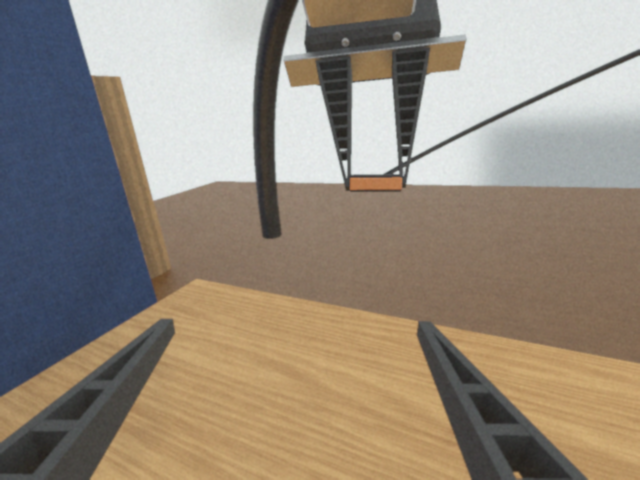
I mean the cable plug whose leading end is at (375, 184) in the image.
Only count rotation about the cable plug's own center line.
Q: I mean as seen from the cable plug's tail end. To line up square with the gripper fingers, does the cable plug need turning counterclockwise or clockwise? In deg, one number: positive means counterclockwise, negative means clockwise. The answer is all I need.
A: -3
